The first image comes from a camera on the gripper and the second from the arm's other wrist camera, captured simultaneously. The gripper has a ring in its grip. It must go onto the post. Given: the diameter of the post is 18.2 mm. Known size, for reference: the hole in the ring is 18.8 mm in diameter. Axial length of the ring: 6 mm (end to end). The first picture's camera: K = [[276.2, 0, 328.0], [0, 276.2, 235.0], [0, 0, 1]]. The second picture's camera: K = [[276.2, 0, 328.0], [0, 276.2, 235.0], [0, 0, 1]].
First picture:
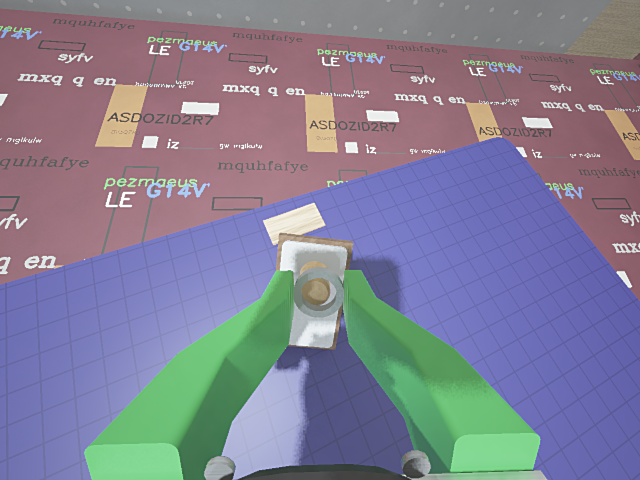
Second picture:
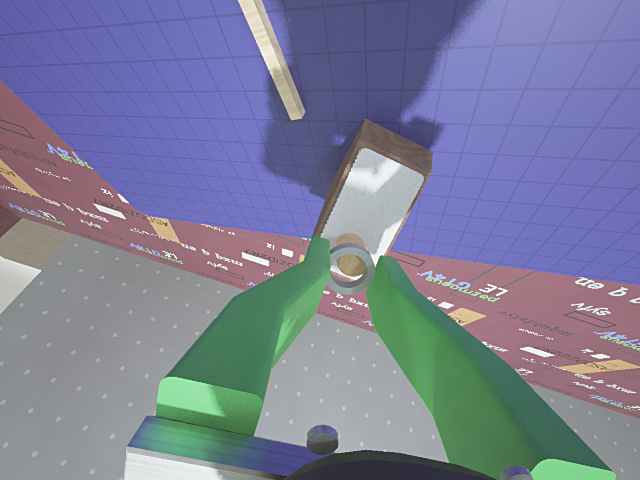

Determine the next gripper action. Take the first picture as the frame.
Tilt the ring's tail end 3° away from the viewer, pivoting on its leading end. Shift the ring 2.7 mm to the left and 2.7 mm away from the viewer. Then guide it straight on.
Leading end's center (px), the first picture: (319, 289)
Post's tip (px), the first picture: (313, 293)
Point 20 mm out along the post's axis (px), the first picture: (313, 314)
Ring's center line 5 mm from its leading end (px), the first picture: (318, 294)
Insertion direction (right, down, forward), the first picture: [-0.03, -0.31, 0.95]
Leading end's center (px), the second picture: (347, 266)
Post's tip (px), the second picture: (354, 262)
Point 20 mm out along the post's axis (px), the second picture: (359, 279)
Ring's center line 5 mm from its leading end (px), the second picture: (348, 270)
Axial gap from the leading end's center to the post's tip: 1.0 mm
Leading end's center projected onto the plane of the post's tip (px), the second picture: (347, 265)
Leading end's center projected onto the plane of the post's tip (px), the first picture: (319, 288)
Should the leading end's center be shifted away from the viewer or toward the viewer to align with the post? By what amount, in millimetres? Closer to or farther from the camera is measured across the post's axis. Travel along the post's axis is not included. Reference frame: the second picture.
0.8 mm toward
